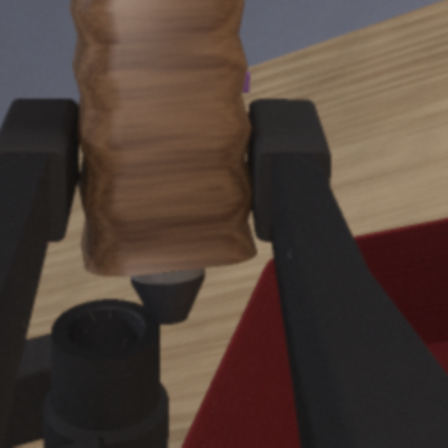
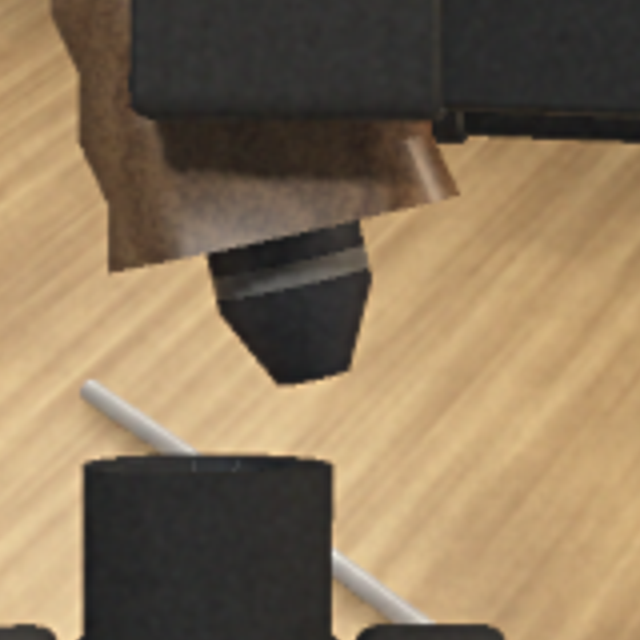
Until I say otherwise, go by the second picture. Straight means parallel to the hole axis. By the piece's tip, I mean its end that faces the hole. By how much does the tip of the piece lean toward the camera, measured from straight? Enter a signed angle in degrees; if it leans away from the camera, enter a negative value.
-2°
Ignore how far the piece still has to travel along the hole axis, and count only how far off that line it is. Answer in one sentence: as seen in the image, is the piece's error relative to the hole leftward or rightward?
Its error is rightward.
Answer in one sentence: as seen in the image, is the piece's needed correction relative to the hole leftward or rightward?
Its needed correction is leftward.
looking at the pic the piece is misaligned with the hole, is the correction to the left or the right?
to the left
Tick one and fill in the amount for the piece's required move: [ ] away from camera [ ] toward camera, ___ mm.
Toward camera, 9.7 mm
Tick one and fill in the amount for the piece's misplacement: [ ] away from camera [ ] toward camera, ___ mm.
Away from camera, 9.7 mm
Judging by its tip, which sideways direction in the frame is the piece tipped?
Right
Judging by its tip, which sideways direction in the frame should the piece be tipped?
Left
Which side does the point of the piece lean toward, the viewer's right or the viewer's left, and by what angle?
The viewer's right, 13°
